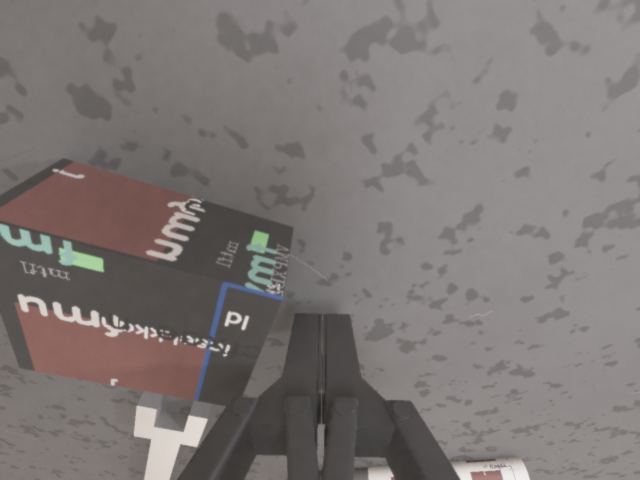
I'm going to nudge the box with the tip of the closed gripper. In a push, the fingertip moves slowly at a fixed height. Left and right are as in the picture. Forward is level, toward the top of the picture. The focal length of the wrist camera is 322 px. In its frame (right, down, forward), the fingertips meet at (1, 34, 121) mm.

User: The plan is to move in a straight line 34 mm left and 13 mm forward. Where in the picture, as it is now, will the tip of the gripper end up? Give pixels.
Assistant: (227, 307)

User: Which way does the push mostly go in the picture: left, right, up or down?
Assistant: left

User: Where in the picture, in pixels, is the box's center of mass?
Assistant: (159, 296)

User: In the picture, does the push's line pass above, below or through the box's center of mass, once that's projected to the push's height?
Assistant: Through it

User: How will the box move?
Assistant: It slides along with almost no turn.
